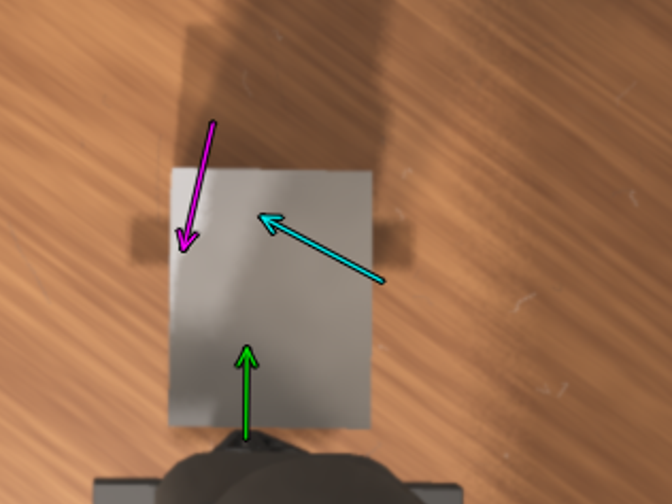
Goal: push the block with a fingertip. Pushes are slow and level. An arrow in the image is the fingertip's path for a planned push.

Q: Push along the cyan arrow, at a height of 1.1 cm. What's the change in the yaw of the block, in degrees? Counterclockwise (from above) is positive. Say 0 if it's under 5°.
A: 41
